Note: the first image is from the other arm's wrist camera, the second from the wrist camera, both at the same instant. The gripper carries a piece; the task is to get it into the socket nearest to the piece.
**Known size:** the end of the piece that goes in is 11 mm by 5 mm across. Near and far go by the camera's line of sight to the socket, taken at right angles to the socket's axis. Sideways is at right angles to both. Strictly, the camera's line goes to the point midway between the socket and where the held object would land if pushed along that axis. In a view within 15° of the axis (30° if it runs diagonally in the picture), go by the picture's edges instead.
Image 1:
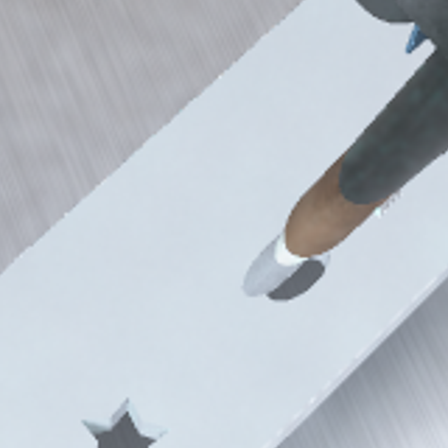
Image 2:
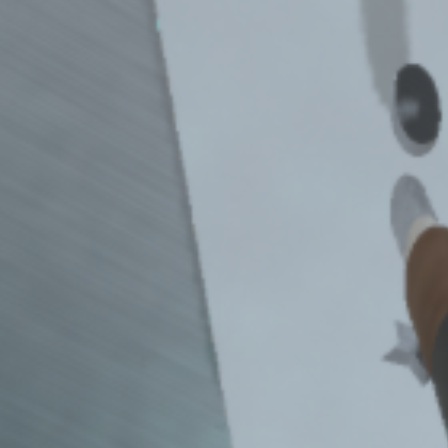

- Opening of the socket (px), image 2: (415, 111)
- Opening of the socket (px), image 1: (296, 271)
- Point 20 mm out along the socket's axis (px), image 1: (319, 177)
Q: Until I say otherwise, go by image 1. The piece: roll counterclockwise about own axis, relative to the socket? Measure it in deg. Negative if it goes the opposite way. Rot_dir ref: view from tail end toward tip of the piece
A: 1
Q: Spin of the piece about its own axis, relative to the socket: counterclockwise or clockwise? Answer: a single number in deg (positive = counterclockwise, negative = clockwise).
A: 1
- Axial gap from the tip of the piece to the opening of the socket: 7.8 mm
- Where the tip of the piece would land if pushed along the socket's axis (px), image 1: (256, 309)
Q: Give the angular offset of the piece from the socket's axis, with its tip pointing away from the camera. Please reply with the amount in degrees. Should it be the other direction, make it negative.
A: 9
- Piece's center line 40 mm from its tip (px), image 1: (404, 138)
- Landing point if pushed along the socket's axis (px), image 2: (416, 175)
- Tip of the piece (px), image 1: (263, 275)
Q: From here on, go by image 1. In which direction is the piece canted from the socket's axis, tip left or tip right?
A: Left
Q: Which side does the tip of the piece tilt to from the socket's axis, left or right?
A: Left
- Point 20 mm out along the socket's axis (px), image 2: (385, 188)
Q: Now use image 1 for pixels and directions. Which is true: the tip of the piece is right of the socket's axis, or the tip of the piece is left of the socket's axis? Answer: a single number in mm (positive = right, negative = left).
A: -4.5
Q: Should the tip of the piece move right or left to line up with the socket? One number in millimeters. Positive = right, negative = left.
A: 4.5
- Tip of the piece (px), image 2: (406, 205)
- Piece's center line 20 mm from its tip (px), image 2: (438, 287)
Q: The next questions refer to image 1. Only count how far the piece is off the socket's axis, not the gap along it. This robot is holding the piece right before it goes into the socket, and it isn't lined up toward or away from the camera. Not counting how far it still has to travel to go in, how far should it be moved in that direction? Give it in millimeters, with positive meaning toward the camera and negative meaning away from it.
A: -7.8 mm
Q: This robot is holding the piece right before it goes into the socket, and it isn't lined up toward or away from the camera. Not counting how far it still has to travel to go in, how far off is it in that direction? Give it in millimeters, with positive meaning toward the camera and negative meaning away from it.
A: +7.8 mm
